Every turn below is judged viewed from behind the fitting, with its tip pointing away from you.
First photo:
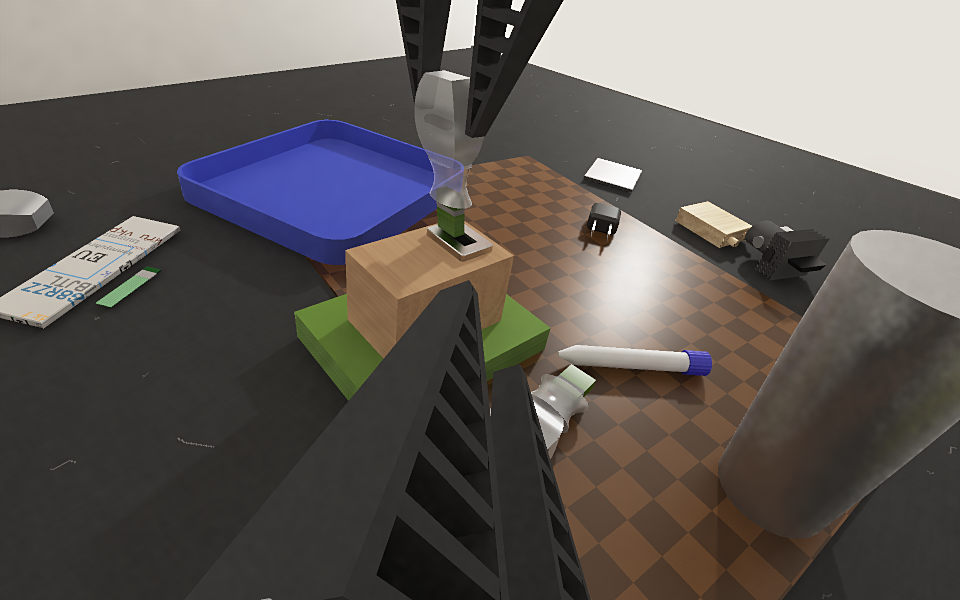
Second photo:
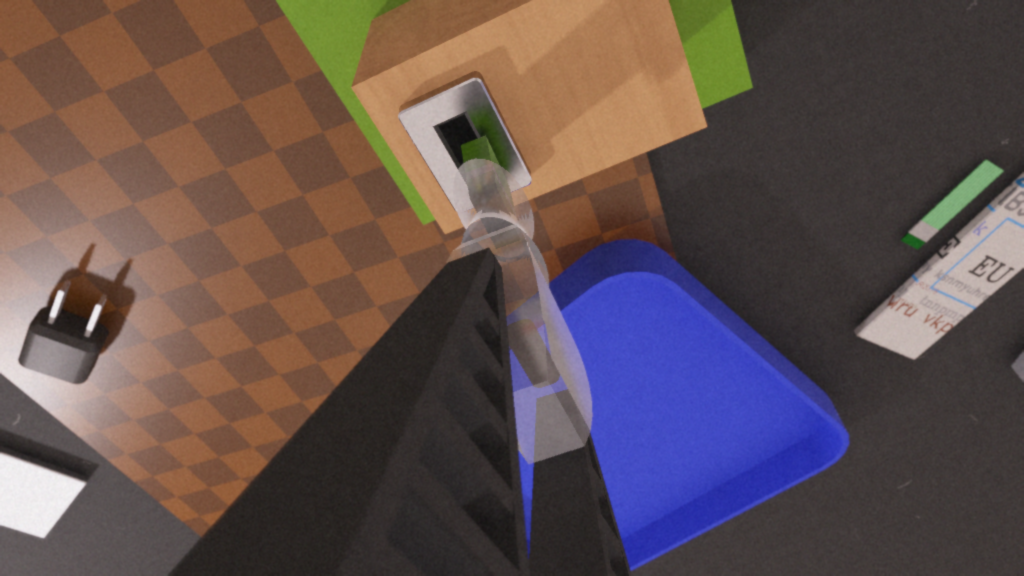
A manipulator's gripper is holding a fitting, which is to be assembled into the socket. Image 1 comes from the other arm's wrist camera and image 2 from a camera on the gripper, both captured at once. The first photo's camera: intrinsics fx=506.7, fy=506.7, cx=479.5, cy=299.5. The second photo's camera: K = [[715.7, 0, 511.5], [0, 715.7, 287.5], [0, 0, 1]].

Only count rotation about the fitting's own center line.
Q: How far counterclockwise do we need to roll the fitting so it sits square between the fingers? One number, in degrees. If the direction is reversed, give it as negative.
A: 4
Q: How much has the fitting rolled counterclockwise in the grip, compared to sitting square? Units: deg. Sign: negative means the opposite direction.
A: -4
